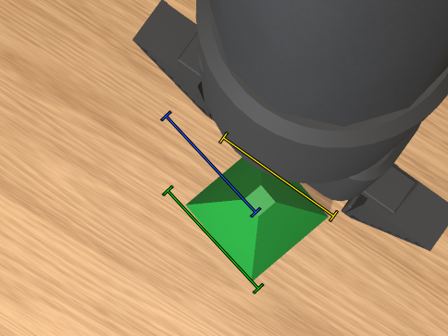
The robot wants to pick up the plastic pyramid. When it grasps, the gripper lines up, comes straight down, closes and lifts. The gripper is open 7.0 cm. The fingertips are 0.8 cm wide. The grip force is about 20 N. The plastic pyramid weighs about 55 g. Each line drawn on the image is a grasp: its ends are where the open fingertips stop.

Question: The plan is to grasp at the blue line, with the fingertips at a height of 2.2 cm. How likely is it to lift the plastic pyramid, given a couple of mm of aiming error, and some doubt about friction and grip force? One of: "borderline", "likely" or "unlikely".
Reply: unlikely
